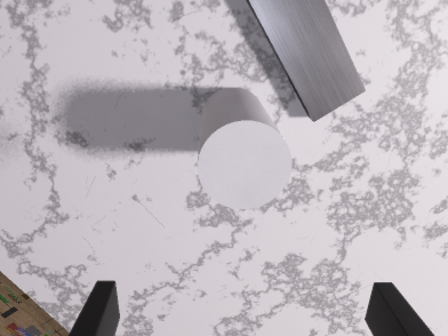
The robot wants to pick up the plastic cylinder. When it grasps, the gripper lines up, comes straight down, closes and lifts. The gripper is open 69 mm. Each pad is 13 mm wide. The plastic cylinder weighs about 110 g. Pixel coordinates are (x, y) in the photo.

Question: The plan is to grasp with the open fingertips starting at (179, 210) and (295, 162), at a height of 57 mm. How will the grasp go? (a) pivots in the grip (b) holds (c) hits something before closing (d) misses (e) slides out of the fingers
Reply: e
